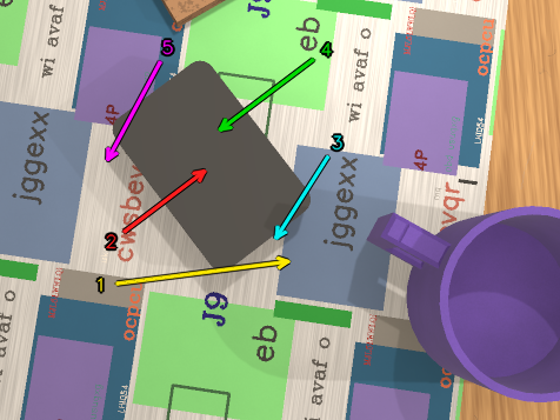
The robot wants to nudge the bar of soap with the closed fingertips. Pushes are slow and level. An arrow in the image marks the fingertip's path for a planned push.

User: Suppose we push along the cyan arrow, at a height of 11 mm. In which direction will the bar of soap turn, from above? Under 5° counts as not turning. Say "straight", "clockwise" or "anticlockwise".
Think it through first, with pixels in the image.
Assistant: The push goes from (327, 157) to (276, 237).
In the image, it goes mostly down.
The center of mass is at (211, 167).
The push's line passes right of the center of mass.
Pushing down, right of the center of mass, turns it clockwise.
Answer: clockwise
